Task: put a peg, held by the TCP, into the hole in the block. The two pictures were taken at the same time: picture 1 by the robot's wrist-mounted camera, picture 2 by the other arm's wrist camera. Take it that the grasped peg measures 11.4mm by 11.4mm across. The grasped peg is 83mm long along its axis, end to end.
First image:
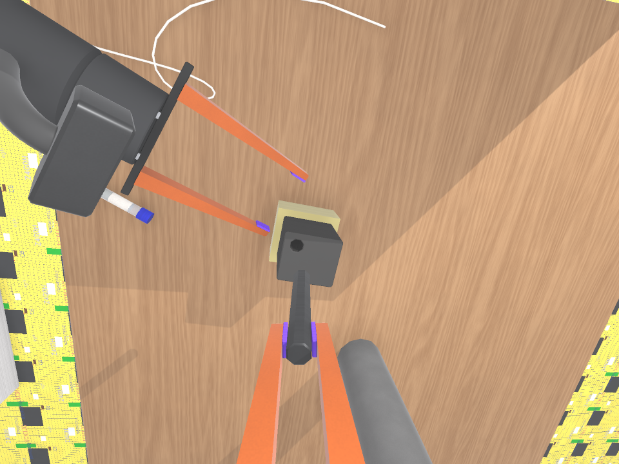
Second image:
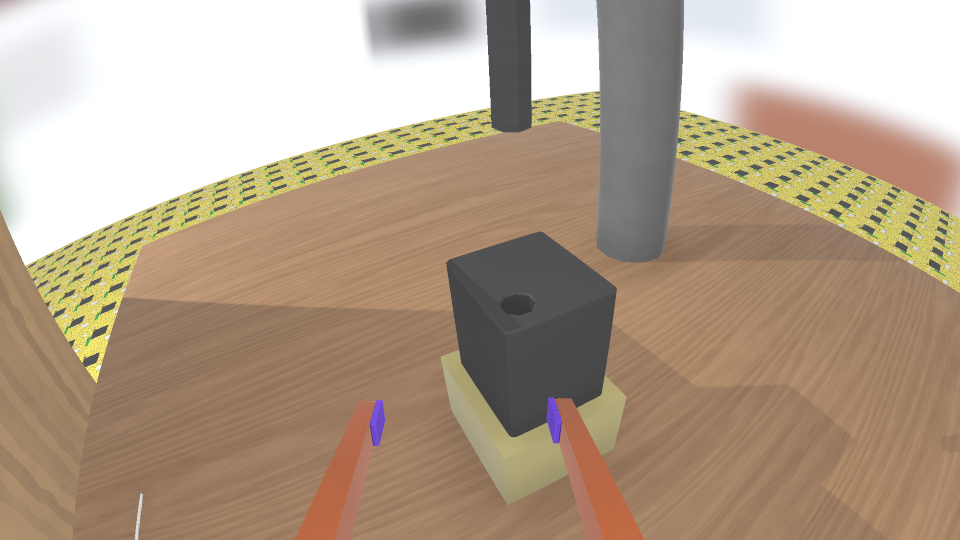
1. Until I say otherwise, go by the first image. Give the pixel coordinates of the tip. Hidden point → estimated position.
[301, 277]
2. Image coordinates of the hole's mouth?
[296, 245]
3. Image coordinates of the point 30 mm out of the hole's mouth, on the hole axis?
[298, 258]
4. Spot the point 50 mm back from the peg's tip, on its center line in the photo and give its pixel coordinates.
[300, 314]
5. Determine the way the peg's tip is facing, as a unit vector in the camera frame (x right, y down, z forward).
[-0.01, -0.27, 0.96]
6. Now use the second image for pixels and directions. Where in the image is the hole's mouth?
[518, 303]
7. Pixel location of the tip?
[512, 126]
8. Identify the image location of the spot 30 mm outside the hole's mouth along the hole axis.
[514, 229]
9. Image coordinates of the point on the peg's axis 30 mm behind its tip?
[509, 25]
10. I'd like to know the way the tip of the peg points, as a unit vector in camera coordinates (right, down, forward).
[0.05, 0.79, 0.62]
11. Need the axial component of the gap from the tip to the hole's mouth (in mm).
64 mm
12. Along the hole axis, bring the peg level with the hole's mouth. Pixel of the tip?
[520, 302]
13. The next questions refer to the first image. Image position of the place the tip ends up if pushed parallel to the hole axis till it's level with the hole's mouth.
[296, 246]
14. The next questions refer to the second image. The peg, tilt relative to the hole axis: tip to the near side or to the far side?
Far side
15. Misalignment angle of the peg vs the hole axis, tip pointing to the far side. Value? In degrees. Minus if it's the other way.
5.1
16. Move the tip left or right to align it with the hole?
Left
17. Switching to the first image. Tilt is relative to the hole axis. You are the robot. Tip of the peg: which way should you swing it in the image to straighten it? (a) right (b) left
b
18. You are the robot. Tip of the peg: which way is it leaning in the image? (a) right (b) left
a
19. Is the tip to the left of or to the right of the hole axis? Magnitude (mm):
0 mm
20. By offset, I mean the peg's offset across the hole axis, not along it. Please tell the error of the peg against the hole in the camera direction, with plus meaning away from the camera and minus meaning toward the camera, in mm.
+1 mm
